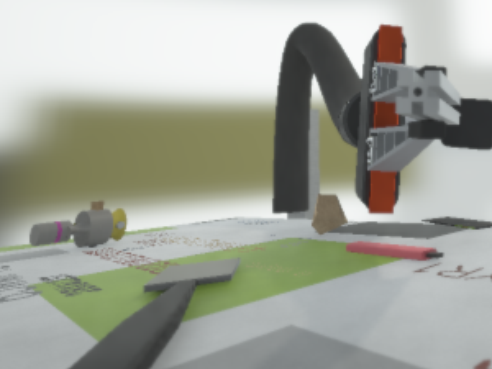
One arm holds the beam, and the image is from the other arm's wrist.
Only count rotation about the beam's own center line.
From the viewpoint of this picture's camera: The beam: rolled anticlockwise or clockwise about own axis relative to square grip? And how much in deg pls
0 deg

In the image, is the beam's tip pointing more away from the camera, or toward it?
toward
